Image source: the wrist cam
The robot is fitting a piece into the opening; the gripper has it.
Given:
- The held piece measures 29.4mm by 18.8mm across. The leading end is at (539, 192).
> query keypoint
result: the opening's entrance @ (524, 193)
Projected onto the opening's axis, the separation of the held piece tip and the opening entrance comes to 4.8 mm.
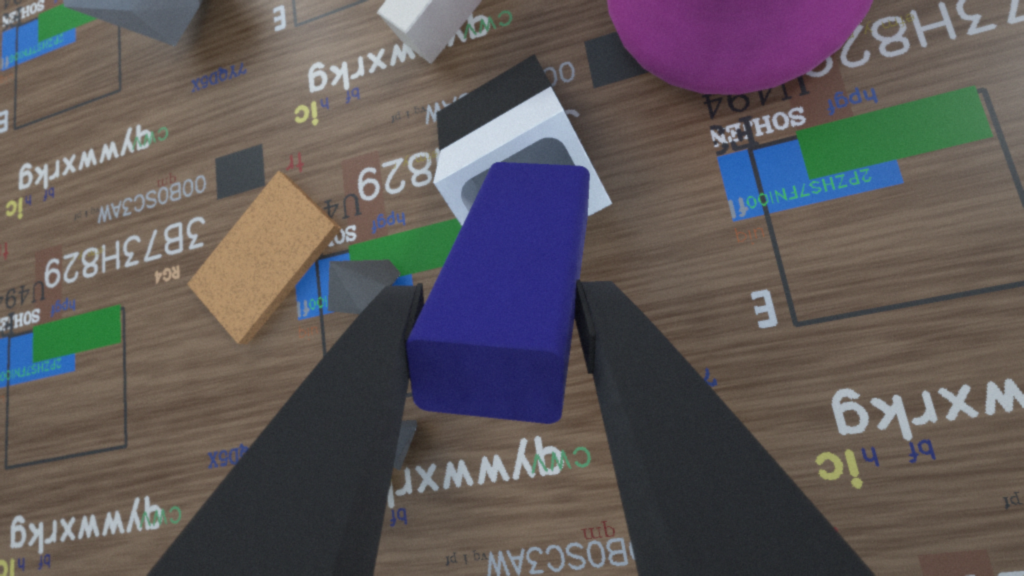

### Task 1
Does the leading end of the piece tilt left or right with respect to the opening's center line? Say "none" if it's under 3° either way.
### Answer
right
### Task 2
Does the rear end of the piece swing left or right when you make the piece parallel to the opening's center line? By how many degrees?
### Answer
13° right
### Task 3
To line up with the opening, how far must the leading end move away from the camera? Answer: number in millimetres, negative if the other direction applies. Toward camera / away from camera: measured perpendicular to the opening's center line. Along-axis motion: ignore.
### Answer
0.9
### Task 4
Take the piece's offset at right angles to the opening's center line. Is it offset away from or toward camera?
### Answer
Toward
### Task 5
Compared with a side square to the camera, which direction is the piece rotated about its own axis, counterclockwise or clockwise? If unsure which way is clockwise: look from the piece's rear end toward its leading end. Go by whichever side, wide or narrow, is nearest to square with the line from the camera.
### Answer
counterclockwise
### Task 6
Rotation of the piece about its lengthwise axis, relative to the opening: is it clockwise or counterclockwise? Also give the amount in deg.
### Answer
29° clockwise
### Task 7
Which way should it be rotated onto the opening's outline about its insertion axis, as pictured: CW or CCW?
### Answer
CCW
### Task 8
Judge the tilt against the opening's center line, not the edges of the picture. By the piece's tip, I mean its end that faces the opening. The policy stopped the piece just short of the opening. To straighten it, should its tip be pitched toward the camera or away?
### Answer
Its tip should be pitched away from the camera.
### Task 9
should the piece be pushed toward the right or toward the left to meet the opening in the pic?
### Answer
toward the left
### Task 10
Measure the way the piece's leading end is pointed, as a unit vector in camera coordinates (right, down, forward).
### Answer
[0.16, -0.54, 0.83]
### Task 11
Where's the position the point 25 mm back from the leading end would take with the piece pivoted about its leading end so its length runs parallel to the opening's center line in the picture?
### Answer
(546, 224)
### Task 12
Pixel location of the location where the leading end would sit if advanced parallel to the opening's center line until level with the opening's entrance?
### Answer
(538, 187)
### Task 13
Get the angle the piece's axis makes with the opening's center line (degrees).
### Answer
13
